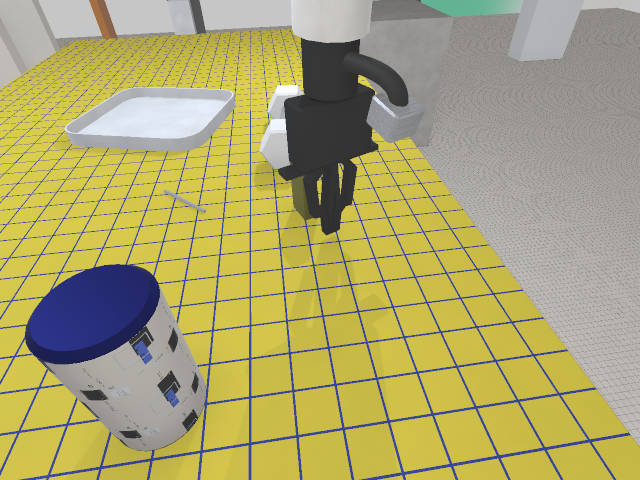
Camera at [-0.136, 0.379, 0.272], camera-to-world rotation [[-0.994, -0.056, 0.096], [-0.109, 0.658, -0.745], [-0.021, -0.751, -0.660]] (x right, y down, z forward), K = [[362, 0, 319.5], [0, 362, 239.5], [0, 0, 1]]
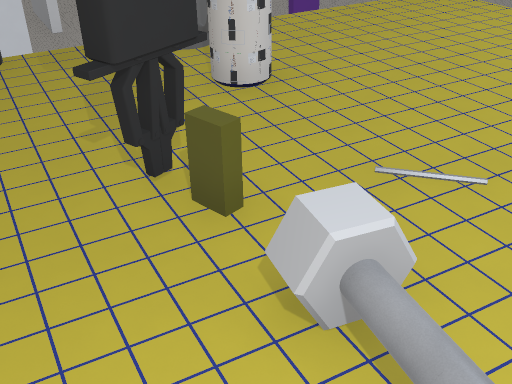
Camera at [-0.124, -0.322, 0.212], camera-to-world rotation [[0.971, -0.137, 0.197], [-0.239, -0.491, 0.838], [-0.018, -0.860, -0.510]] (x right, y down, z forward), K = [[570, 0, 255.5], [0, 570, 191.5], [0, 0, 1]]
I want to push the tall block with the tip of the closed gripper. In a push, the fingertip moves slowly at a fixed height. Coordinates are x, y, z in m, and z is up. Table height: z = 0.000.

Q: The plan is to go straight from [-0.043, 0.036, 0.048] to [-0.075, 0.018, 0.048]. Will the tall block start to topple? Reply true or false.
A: true
